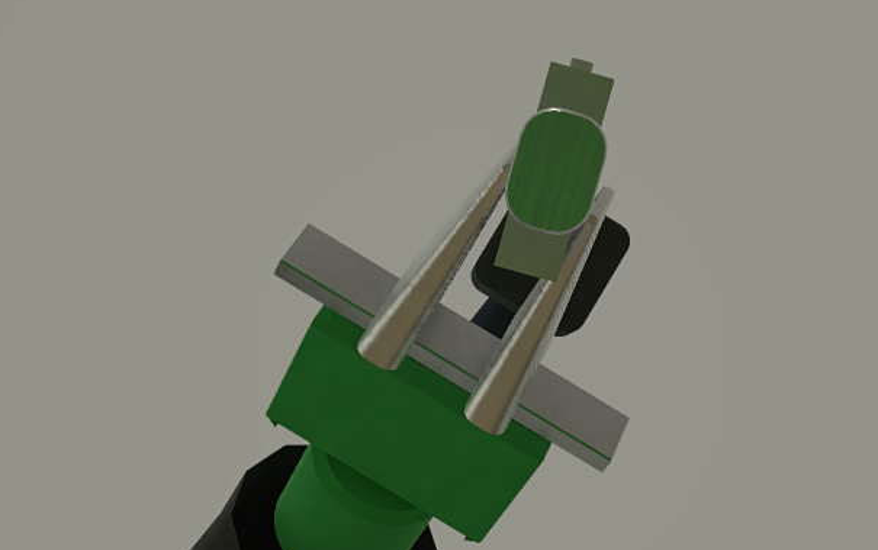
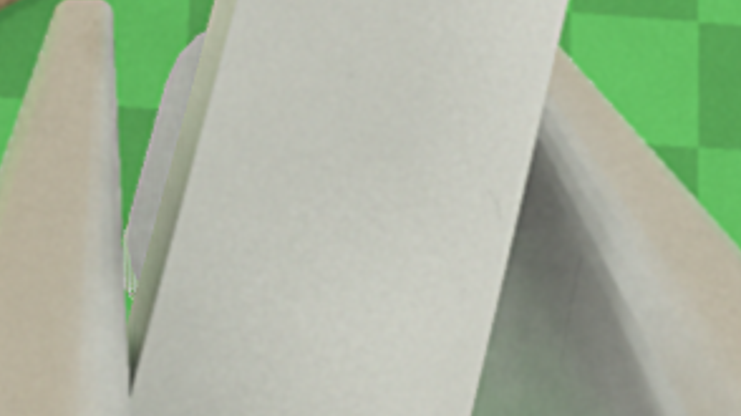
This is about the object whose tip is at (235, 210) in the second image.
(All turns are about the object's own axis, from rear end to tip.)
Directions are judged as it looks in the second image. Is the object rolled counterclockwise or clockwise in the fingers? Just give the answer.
Clockwise
